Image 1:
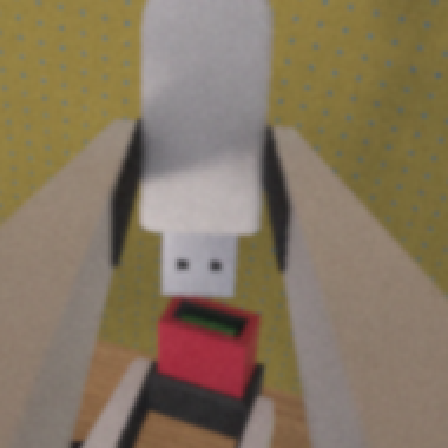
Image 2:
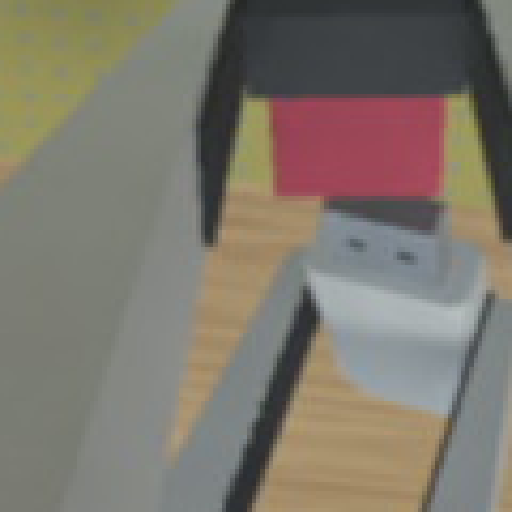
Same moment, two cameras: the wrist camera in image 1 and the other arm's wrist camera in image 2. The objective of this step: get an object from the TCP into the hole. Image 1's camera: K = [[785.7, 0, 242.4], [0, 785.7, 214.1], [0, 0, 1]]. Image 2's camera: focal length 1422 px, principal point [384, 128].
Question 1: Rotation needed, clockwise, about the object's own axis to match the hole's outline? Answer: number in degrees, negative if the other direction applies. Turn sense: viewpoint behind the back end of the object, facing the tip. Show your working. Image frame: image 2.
Across its tip, its midline runs from [325, 191] to [441, 220]
Matched to the hole, that would run from [321, 210] to [443, 201]
So it's rolled about 20° counterclockwise
Answer: 20

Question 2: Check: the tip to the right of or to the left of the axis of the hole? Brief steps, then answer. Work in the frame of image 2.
Tip at [382, 205], hole at [357, 165]
Gap along the axis ≈ 5.6 mm
Pushed straight in, it lands at [382, 165]
Its miss has a component of 24.9 px right
Scale that way ≈ 10.5 px/mm
Offset = 24.9 / 10.5 = 2.4 mm
Answer: Right

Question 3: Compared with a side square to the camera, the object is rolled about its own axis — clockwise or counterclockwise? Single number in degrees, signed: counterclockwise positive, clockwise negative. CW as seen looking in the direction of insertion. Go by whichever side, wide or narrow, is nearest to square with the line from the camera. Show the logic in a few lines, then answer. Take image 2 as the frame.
Across its tip, its midline runs from [325, 191] to [441, 220]
Square to the camera, that would run from [322, 218] to [442, 193]
So it's rolled about 28° counterclockwise
Answer: 28

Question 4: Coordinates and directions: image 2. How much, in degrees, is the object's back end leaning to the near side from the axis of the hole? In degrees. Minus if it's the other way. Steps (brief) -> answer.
Tip at [382, 205]
50 mm back along its center line: [419, 381]
If it were straight, that would be at [381, 484]
The difference has a component of 92.2 px to the far side
At about 6.77 px/mm, that's 92.2 / 6.77 = 13.6 mm
Its back end leans asin(13.6 / 50) = 16° that way, so its tip points to the near side
Answer: -16
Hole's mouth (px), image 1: [210, 318]
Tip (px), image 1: [198, 290]
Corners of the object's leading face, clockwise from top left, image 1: [162, 283], [234, 285], [234, 298], [161, 295]
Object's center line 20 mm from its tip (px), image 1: [202, 176]
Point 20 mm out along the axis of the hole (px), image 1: [215, 227]
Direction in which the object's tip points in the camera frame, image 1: [-0.06, 0.92, 0.38]
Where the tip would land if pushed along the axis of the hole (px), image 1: [197, 314]

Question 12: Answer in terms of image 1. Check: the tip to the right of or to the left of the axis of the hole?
Left

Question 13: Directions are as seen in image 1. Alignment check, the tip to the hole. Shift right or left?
Right

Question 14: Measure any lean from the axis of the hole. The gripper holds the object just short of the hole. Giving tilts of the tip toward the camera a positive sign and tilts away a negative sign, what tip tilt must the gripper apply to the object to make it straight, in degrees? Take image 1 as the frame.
-17°

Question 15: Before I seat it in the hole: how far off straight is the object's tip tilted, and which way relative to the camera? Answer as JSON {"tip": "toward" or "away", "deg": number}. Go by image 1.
{"tip": "toward", "deg": 17}
